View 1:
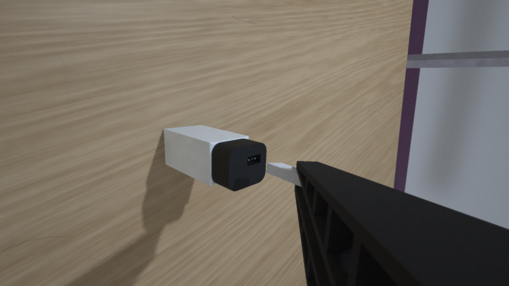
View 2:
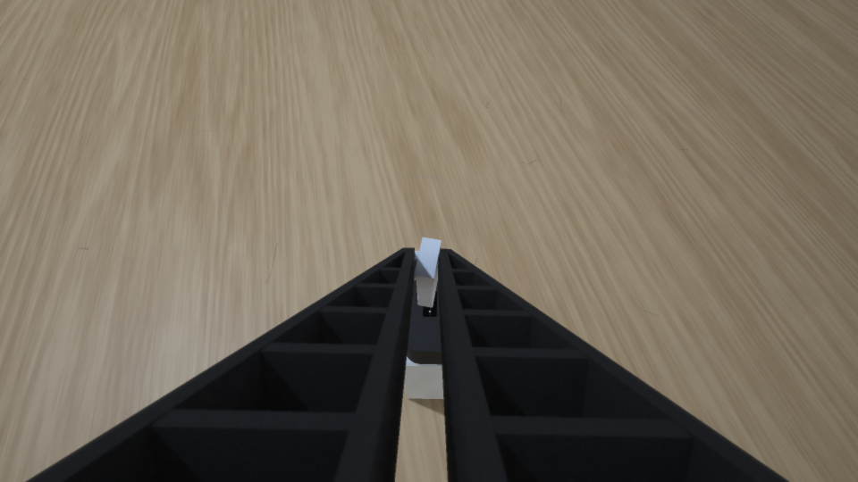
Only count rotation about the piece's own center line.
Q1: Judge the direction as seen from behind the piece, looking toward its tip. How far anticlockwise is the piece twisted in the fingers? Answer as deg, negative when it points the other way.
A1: -10

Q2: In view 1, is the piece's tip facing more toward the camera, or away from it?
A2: away

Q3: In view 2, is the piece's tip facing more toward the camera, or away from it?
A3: away
